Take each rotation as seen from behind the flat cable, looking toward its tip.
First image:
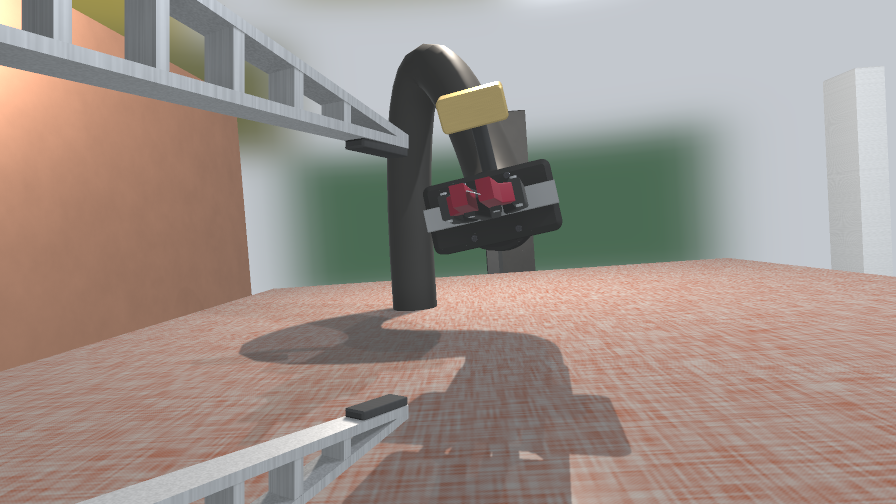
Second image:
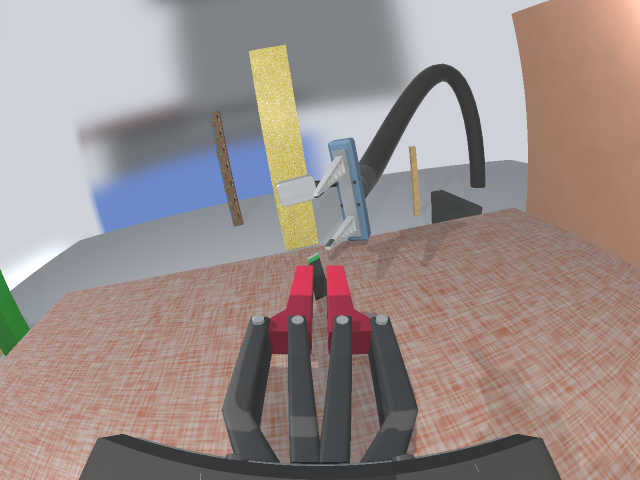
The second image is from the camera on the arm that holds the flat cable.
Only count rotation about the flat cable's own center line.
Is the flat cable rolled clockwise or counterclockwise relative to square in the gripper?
counterclockwise
